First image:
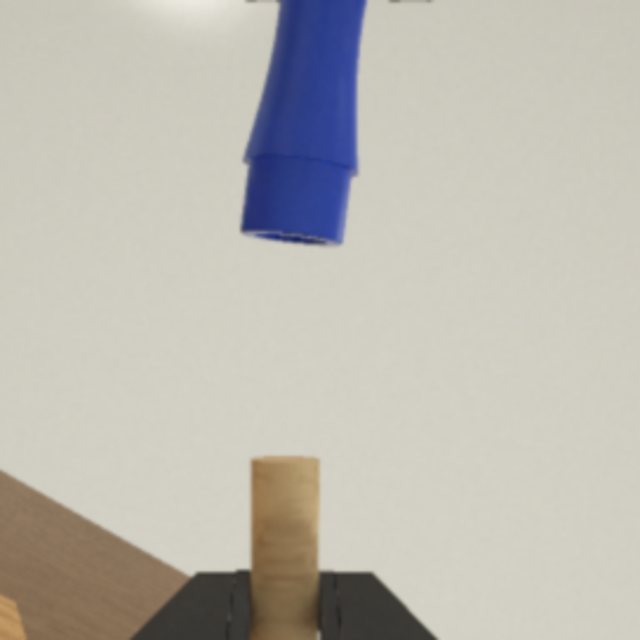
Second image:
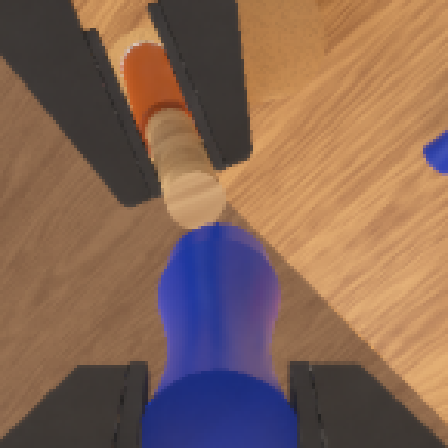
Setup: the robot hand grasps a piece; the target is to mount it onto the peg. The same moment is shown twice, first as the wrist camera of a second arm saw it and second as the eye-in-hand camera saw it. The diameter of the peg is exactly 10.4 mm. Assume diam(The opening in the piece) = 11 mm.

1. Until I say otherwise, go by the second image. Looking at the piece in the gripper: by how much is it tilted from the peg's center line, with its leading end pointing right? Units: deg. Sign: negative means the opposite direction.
6.4

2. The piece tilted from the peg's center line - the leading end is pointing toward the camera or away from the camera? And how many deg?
Away, 2.7°
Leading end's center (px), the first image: (291, 239)
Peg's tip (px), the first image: (285, 458)
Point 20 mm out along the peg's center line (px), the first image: (286, 324)
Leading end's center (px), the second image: (218, 272)
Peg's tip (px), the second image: (195, 200)
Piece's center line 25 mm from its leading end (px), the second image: (219, 334)
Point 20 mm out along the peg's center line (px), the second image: (208, 235)
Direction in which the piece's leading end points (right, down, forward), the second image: [-0.04, -0.41, 0.91]
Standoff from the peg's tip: 33.0 mm
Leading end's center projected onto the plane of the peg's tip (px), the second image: (196, 209)
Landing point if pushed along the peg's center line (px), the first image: (289, 457)

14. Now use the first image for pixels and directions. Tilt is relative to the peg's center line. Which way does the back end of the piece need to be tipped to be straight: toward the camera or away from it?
The back end needs to be tipped away from the camera.

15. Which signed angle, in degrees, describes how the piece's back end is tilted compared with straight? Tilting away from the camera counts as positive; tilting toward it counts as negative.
-3.0°
